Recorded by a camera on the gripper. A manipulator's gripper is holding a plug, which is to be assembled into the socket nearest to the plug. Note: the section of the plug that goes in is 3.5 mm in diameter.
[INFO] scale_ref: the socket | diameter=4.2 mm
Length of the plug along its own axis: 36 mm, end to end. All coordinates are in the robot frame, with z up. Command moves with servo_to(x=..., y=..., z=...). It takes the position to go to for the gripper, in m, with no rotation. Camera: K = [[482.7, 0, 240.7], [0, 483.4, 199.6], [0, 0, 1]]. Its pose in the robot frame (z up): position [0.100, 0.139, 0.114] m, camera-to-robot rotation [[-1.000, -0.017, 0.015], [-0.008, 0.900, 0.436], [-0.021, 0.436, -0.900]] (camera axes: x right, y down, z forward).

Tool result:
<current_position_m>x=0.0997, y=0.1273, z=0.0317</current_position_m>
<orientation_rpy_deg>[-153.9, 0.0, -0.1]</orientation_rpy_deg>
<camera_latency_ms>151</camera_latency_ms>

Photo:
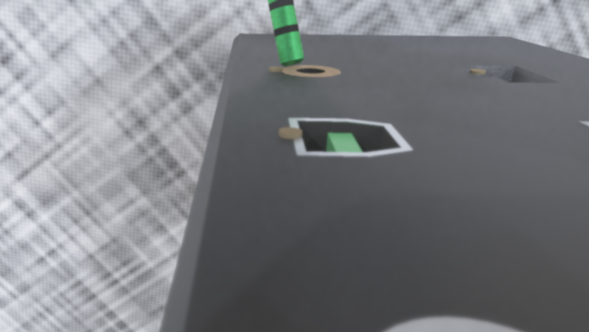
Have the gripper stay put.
servo_to(x=0.0997, y=0.1273, z=0.0317)
